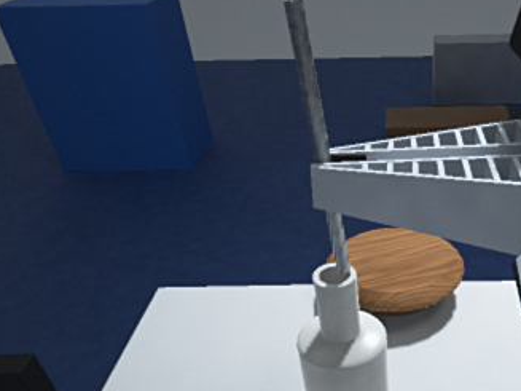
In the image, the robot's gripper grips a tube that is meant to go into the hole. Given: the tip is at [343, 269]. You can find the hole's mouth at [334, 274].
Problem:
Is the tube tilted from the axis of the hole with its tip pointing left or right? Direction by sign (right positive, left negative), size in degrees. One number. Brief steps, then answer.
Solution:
Tip at [343, 269]
50 mm back along its center line: [323, 162]
If it were straight, that would be at [332, 157]
The difference has a component of 9.4 px left
At about 2.74 px/mm, that's 9.4 / 2.74 = 3.4 mm
Its back end leans asin(3.4 / 50) = 4° that way, so its tip points right
So: 4
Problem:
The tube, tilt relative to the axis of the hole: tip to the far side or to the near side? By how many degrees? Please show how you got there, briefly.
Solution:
If it were straight, the tube would be seen about 56° from end-on
It's seen about 52° from end-on
Its back end leans 56 - 52 = 4° to the near side, so its tip points to the far side
So: 4 deg to the far side
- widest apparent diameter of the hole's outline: 32 px
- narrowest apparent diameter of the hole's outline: 18 px
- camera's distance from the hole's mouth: 23.7 cm
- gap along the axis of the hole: 2.3 mm
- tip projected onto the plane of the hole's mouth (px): [344, 273]
